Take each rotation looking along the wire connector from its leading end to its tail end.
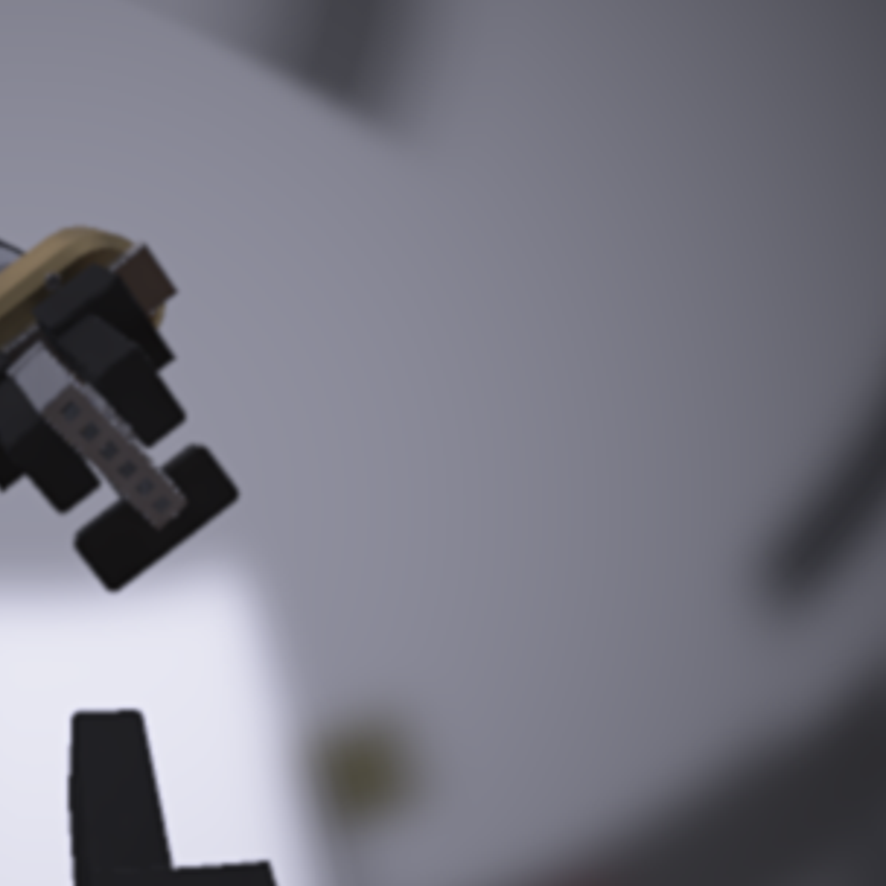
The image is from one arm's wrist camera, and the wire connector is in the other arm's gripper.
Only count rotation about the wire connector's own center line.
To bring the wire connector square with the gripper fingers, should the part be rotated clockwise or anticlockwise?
Clockwise
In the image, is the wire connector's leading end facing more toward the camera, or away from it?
Toward
